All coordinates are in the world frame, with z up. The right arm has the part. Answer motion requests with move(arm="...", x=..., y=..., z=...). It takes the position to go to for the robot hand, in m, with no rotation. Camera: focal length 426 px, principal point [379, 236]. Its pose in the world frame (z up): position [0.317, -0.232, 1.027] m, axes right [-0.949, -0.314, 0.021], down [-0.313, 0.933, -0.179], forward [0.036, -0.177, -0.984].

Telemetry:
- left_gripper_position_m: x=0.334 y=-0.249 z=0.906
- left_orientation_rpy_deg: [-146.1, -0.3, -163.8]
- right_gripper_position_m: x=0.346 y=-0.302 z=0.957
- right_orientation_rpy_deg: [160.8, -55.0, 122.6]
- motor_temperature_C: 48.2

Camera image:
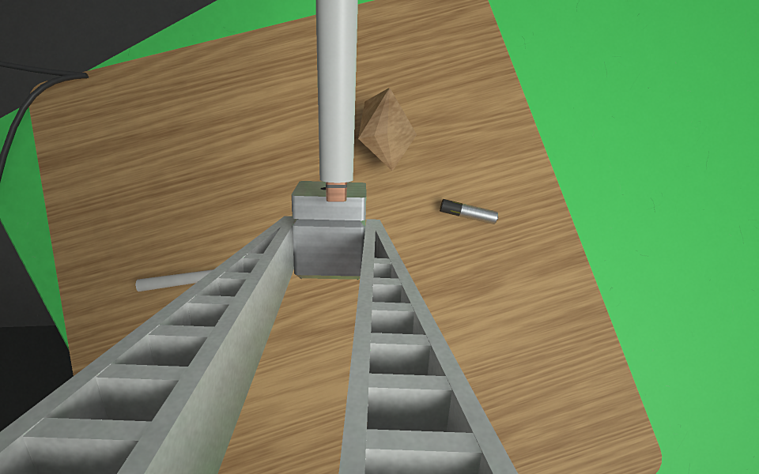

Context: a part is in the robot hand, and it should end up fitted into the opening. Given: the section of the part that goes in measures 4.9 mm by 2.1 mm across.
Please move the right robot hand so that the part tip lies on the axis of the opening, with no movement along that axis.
move(arm="right", x=0.351, y=-0.308, z=0.945)

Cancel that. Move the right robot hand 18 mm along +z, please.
move(arm="right", x=0.346, y=-0.302, z=0.975)

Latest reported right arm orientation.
[160.8, -55.0, 122.6]
